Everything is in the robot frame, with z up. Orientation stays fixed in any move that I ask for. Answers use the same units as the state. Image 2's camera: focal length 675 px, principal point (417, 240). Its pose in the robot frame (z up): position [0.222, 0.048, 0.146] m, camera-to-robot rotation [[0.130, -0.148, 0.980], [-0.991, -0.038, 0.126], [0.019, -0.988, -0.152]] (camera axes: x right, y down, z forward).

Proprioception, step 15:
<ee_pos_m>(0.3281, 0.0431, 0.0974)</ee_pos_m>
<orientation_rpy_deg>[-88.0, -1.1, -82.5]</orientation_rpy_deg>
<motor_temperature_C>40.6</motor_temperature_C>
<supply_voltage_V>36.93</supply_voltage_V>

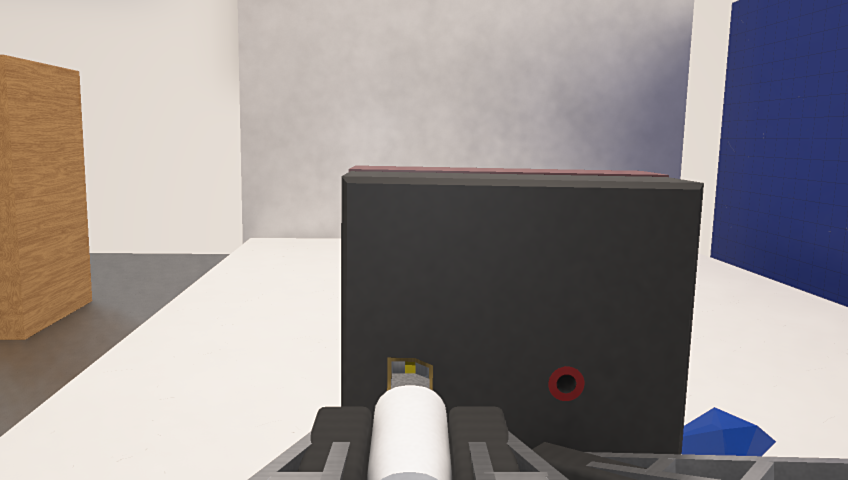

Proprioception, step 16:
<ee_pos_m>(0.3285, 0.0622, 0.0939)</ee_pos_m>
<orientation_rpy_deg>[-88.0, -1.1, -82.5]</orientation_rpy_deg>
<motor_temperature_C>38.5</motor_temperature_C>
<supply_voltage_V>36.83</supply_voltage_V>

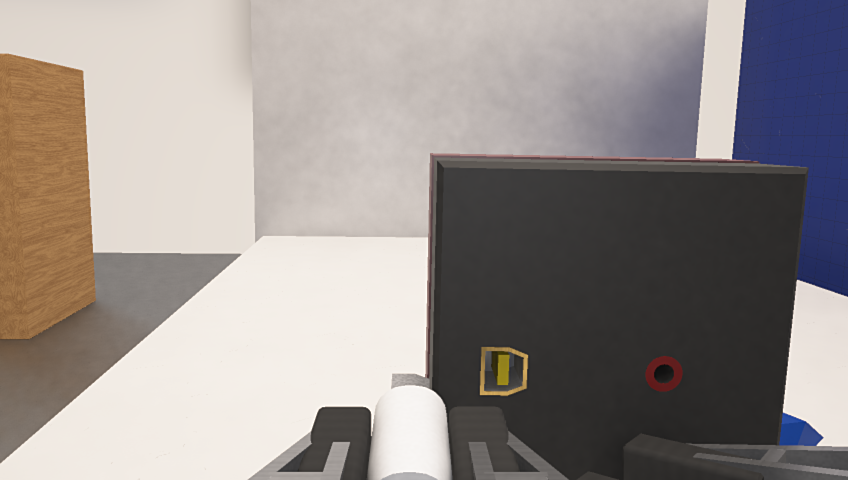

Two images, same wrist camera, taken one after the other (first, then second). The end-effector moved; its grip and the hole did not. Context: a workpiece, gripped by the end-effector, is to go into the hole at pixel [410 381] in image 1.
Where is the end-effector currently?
(0.3285, 0.0622, 0.0939)
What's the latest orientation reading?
[-88.0, -1.1, -82.5]
